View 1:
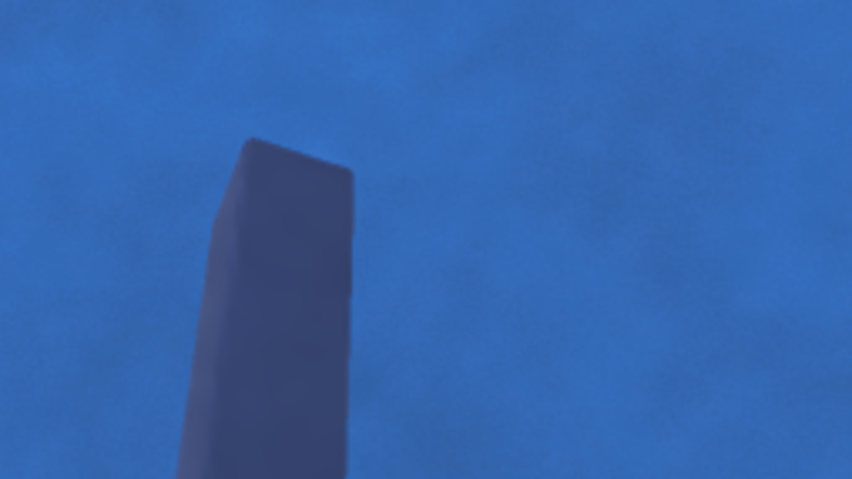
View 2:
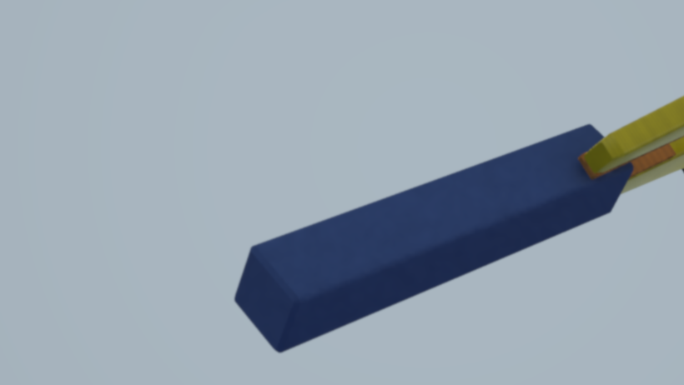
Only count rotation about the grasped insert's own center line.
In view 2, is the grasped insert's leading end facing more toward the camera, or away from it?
Toward

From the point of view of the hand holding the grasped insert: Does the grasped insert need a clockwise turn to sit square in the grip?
No

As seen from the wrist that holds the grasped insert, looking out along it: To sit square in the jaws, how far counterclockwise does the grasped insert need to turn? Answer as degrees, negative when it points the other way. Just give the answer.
19

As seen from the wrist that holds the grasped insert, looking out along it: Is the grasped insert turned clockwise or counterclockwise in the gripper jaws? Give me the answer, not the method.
Clockwise

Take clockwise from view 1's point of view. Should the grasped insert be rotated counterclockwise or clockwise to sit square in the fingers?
Counterclockwise
